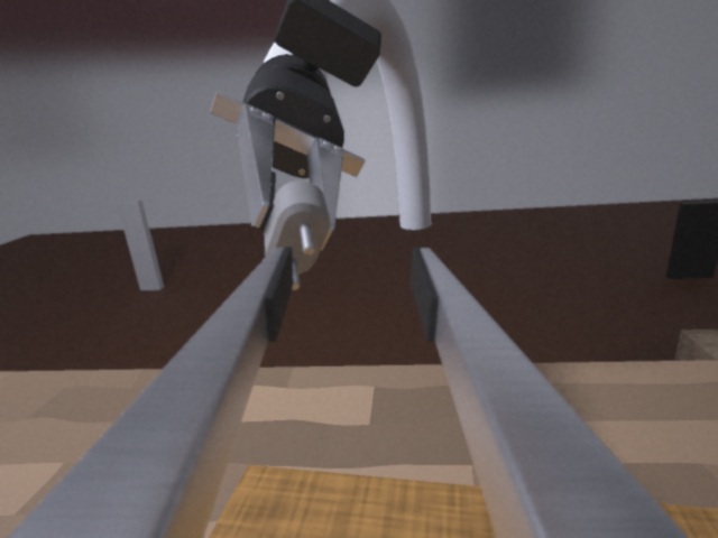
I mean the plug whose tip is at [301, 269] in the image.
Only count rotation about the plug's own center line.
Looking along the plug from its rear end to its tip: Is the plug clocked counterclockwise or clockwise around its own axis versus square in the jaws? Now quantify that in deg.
5.9° clockwise
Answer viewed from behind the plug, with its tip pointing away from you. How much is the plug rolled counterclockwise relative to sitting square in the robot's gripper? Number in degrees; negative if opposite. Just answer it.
-5.9
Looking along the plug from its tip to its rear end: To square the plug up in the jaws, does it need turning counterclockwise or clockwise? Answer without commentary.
clockwise
